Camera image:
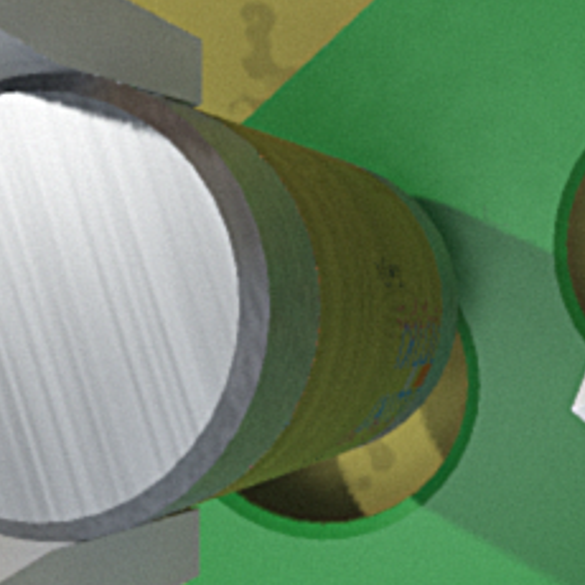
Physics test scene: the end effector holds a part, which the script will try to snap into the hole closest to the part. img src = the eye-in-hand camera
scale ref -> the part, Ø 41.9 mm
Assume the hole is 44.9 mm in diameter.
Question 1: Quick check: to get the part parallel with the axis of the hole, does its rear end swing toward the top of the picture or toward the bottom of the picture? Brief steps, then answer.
Leading end at [318, 306]
50 mm back along its center line: [177, 306]
If it were straight, that would be at [239, 356]
The difference has a component of 48.4 px toward the top of the picture
At about 9.13 px/mm, that's 48.4 / 9.13 = 5.3 mm
Its rear end leans asin(5.3 / 50) = 6° that way, so its leading end points toward the bottom of the picture
=> Down

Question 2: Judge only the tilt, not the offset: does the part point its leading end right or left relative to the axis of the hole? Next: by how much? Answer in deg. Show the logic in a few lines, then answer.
Leading end at [318, 306]
50 mm back along its center line: [177, 306]
If it were straight, that would be at [239, 356]
The difference has a component of 63.7 px left
At about 9.06 px/mm, that's 63.7 / 9.06 = 7.0 mm
Its rear end leans asin(7.0 / 50) = 8° that way, so its leading end points right
=> 8° right

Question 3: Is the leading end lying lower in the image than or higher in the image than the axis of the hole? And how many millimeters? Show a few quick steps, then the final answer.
Leading end at [318, 306], hole at [319, 382]
Gap along the axis ≈ 10.6 mm
Pushed straight in, it lands at [330, 299]
Its miss has a component of 84.0 px toward the top of the picture
Scale that way ≈ 6.54 px/mm
Offset = 84.0 / 6.54 = 12.8 mm
=> 12.8 mm higher

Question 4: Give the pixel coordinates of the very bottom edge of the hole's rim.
[321, 527]

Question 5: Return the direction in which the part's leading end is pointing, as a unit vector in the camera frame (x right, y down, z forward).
[0.21, 0.01, 0.98]

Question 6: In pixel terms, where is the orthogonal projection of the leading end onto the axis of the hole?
[307, 394]
